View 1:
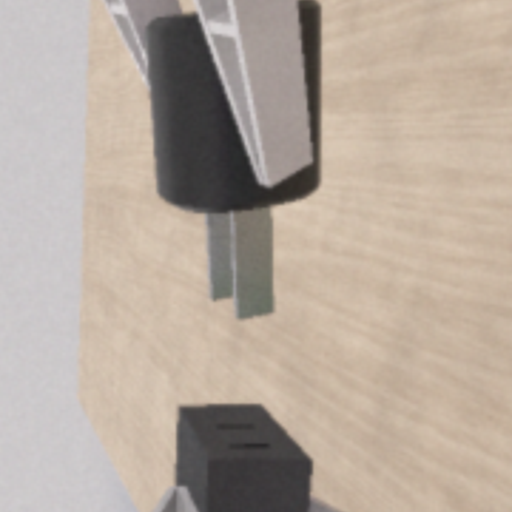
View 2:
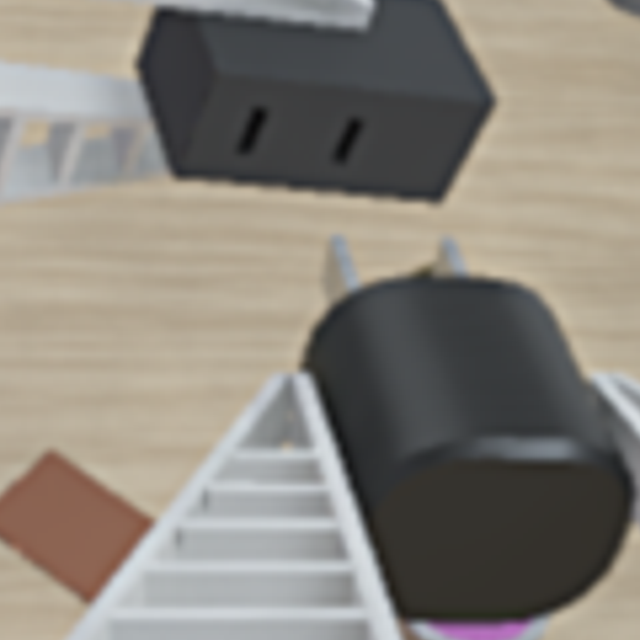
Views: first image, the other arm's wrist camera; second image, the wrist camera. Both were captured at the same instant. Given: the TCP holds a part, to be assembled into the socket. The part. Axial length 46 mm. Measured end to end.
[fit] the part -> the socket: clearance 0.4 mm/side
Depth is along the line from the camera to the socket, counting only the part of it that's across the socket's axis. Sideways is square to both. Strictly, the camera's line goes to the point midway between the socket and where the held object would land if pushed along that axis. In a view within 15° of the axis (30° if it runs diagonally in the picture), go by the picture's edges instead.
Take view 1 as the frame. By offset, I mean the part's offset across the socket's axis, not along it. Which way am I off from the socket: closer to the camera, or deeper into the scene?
Deeper into the scene.
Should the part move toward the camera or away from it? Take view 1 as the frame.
toward
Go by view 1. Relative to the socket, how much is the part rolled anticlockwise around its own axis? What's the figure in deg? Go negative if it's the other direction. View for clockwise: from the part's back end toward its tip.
10
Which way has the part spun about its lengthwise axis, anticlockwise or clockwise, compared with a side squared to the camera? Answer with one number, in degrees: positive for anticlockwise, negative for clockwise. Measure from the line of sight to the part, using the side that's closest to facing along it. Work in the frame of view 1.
20
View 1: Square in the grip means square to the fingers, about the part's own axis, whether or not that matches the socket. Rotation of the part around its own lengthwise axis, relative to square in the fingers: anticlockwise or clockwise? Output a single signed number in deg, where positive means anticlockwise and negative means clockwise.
-6
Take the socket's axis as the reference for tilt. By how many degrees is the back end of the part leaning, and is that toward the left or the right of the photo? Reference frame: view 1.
5°, toward the left.
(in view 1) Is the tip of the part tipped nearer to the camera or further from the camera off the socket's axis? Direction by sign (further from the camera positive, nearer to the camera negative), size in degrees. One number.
10
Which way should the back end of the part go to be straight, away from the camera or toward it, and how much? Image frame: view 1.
Away from the camera, 10 degrees.
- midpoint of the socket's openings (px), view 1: (242, 436)
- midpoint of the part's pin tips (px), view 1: (240, 307)
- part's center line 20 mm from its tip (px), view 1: (236, 187)
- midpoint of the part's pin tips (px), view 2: (386, 258)
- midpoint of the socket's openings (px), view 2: (300, 136)
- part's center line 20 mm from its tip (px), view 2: (427, 368)
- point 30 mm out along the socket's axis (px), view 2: (374, 311)
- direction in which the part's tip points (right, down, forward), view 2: [-0.09, -0.63, 0.78]
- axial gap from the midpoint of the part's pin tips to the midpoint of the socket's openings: 21.9 mm
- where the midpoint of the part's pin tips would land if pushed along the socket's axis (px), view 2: (331, 134)
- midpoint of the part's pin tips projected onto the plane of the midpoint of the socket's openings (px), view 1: (233, 430)
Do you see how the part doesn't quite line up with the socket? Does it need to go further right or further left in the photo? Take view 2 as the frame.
It needs to go further left.
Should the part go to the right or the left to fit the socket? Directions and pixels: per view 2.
It should go to the left.
